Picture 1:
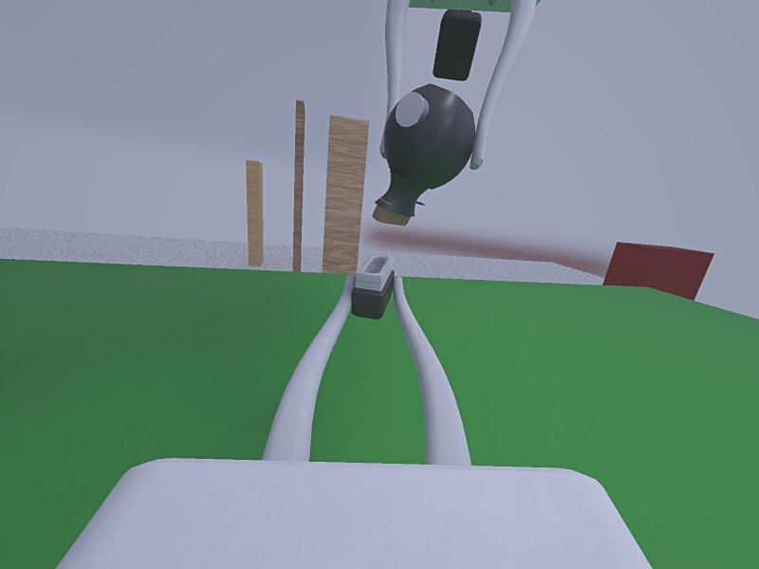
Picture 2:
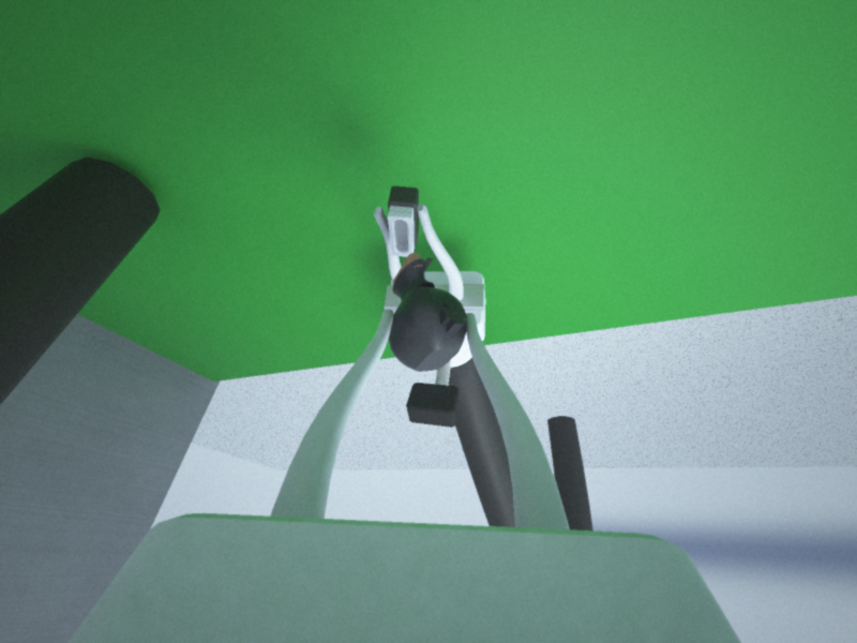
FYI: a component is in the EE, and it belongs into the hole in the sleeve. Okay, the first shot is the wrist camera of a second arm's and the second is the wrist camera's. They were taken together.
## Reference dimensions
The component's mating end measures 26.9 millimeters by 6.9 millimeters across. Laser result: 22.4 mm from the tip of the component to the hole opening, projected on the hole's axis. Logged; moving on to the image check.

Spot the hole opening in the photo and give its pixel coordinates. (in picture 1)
(376, 263)

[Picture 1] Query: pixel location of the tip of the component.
(389, 221)

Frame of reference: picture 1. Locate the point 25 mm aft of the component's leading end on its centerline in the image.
(414, 172)

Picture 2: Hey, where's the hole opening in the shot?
(401, 238)

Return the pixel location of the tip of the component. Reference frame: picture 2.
(405, 268)

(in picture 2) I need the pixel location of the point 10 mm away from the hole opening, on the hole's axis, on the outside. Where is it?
(398, 251)

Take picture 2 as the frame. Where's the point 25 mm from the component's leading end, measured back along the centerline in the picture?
(418, 305)

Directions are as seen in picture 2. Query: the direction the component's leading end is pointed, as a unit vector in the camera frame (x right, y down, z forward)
[-0.30, -0.84, 0.46]

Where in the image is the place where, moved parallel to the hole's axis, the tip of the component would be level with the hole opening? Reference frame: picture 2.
(410, 237)

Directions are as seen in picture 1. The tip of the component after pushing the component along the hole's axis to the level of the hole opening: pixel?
(386, 264)

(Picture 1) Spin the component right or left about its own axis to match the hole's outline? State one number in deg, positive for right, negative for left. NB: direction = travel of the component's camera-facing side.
+27.3

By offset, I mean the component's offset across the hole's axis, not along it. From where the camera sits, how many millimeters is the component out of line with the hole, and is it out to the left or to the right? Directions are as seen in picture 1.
5.4 mm, to the right

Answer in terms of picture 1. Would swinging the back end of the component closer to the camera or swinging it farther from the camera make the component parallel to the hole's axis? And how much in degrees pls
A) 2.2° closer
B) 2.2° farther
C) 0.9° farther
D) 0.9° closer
B

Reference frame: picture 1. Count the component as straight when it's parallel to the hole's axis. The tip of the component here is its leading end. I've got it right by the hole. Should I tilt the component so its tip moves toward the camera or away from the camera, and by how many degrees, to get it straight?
Tip toward the camera, 2.2°

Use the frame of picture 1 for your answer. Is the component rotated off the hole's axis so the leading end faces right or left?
Left

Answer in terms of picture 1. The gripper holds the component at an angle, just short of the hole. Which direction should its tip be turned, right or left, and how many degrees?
Right, 22.1 degrees

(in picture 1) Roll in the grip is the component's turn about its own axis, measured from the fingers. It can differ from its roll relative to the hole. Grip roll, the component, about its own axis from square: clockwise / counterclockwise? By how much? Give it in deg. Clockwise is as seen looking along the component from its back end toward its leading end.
27.6° clockwise

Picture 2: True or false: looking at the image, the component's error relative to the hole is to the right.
True

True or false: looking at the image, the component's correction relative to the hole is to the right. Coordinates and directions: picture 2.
False
